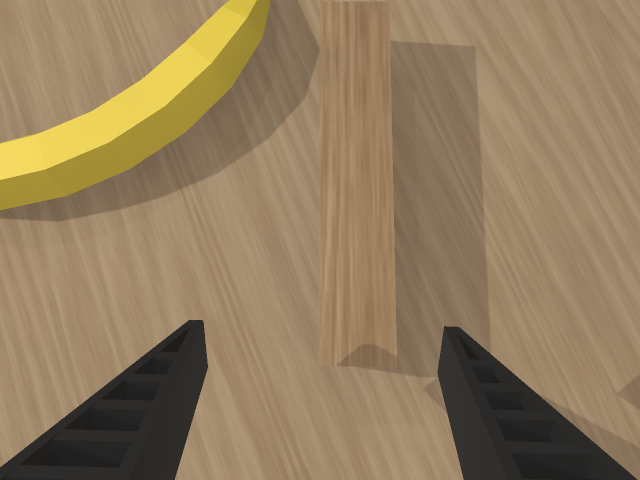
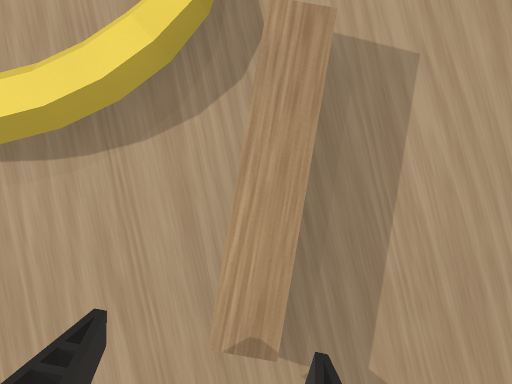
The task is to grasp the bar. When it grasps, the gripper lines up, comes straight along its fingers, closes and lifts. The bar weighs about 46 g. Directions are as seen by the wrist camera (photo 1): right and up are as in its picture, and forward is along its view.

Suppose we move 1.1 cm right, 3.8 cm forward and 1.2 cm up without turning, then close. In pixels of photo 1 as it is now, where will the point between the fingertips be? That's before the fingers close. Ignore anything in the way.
(354, 288)

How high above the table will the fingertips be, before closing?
1.6 cm

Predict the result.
It's held firmly, and lifts cleanly.
